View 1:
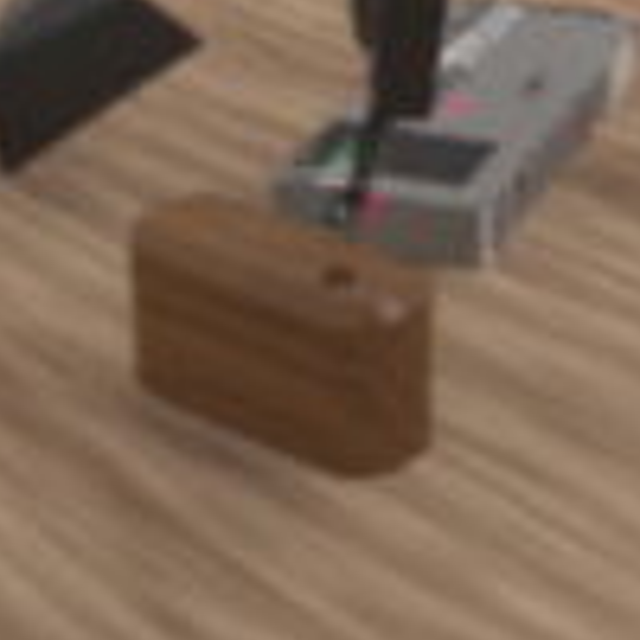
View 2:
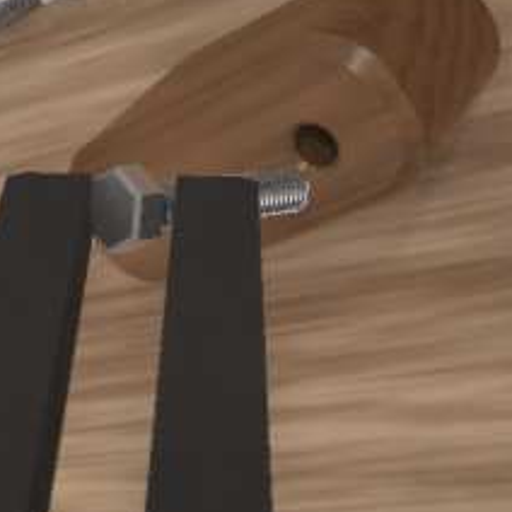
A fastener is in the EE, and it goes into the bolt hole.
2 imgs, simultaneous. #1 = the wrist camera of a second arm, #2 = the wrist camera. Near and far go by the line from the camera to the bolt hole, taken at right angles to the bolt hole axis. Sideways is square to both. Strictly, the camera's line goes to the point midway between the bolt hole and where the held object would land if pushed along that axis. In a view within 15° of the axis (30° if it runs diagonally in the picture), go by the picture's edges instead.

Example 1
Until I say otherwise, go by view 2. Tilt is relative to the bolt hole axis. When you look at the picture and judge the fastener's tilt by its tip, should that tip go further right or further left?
The tip should go further left.
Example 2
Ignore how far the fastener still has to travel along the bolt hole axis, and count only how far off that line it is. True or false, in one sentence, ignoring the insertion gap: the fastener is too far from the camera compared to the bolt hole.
False, it is not too far from the camera.
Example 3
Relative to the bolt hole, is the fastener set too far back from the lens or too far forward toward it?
Too far forward toward the lens, 2.3 mm.
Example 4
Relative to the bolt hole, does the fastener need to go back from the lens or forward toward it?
Back from the lens, 2.3 mm.
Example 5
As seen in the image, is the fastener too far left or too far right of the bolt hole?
Too far right
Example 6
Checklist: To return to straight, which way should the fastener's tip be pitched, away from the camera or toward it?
The tip should be pitched 8° toward the camera.
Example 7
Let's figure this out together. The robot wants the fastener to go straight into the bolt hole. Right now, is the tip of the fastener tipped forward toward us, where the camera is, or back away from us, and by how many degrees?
Back away from us, 8 degrees.
